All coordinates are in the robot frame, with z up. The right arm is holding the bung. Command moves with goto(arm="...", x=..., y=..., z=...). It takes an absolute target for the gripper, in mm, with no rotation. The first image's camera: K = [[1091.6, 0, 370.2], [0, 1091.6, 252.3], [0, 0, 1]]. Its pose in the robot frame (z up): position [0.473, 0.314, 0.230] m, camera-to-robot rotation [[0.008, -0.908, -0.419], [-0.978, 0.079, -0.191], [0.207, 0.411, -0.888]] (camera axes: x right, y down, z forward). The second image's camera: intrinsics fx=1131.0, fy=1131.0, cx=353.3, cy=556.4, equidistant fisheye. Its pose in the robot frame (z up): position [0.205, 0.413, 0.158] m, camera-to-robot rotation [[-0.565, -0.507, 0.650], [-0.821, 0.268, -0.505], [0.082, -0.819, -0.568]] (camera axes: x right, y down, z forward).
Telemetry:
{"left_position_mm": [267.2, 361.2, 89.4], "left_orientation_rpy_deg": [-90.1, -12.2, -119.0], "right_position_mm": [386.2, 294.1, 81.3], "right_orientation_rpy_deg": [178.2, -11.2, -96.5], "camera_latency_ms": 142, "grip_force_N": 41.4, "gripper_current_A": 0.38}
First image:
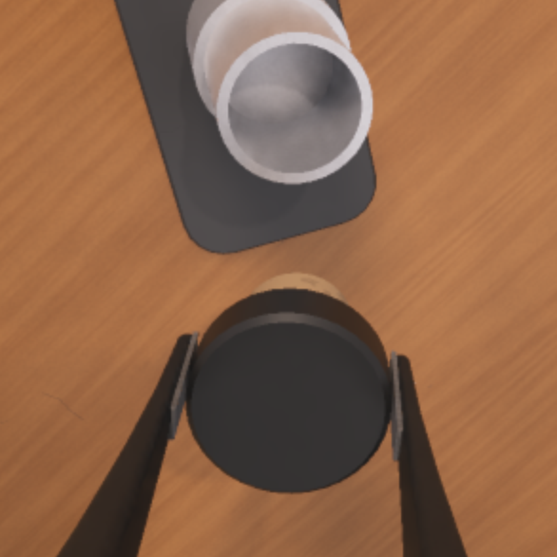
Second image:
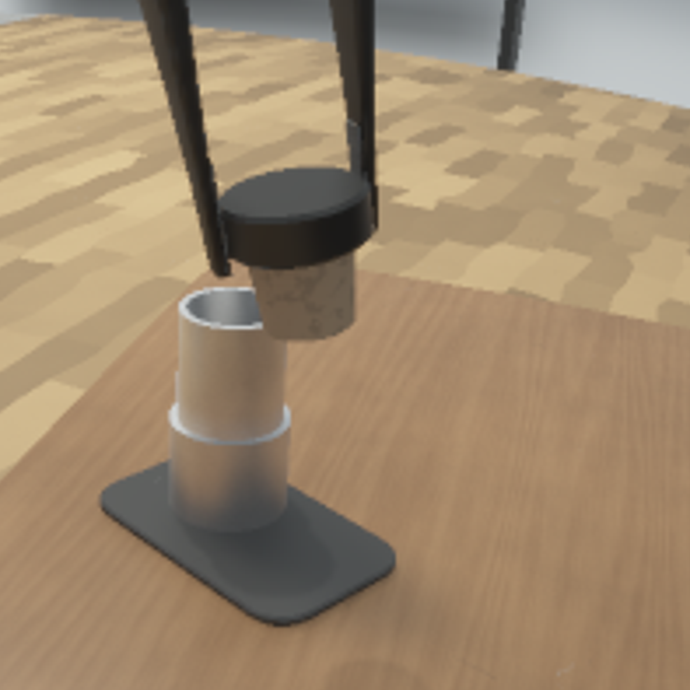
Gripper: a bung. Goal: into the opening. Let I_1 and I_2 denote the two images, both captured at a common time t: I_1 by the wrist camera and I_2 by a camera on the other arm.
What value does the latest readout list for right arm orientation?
[178.2, -11.2, -96.5]
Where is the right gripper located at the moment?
[386.2, 294.1, 81.3]
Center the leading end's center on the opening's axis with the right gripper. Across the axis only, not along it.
goto(arm="right", x=421.0, y=292.1, z=81.3)
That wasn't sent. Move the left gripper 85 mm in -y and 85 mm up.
goto(arm="left", x=267.2, y=276.2, z=174.4)
